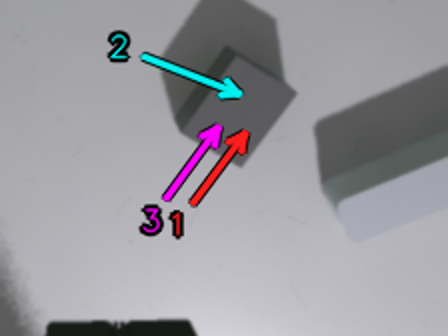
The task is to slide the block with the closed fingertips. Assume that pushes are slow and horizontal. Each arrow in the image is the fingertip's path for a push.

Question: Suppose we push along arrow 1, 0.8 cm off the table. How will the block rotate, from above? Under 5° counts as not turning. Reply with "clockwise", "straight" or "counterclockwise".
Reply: counterclockwise

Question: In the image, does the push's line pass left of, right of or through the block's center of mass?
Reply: Right of it

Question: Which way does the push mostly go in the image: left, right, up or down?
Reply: up

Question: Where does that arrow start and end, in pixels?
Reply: From (193, 202) to (244, 133)
